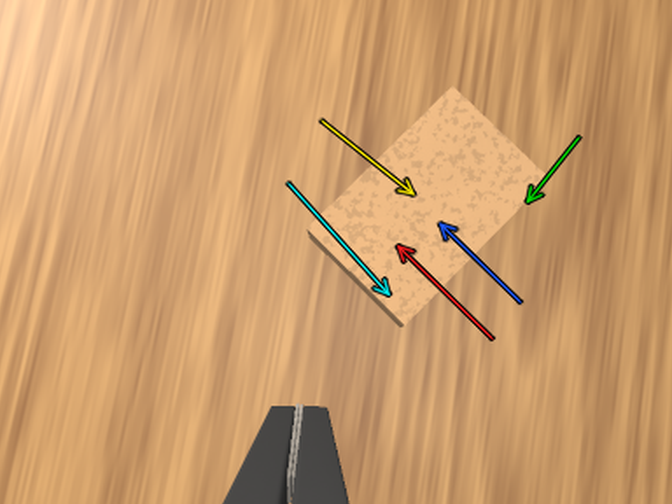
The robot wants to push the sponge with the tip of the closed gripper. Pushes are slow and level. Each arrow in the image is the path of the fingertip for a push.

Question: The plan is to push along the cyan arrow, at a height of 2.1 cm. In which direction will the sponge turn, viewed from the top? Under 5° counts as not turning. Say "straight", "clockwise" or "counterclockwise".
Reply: counterclockwise
